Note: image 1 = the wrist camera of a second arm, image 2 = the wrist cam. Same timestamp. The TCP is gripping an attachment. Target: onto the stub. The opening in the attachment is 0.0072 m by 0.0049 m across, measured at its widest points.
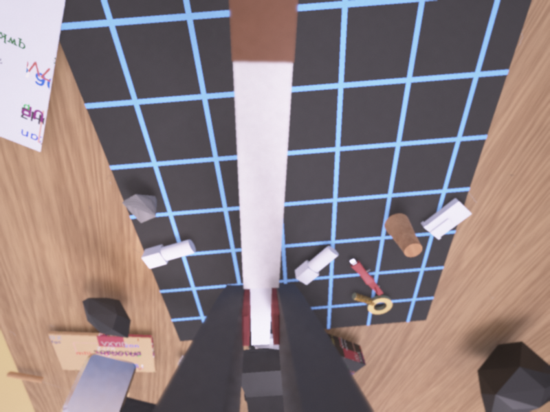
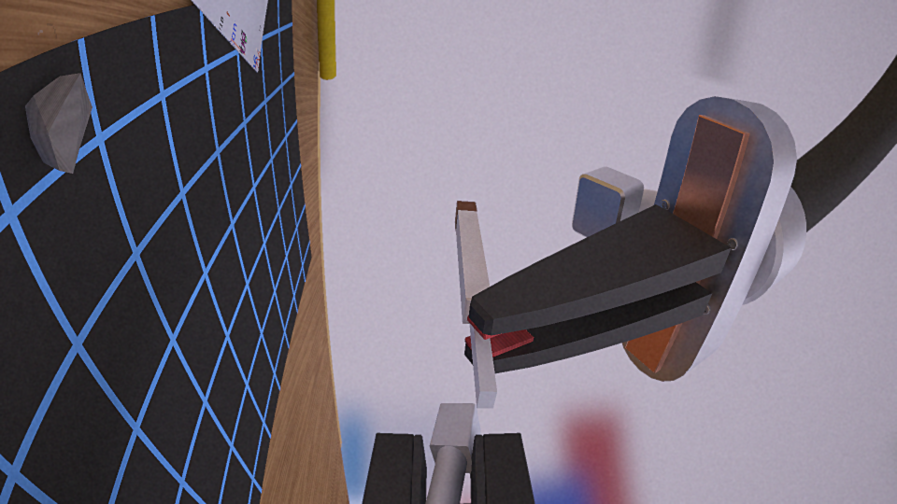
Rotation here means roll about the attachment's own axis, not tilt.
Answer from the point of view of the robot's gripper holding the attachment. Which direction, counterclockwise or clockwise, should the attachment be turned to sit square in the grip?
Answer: clockwise
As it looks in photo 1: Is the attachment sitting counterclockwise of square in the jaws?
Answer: no
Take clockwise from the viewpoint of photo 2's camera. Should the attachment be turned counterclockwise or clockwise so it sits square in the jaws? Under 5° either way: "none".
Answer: clockwise
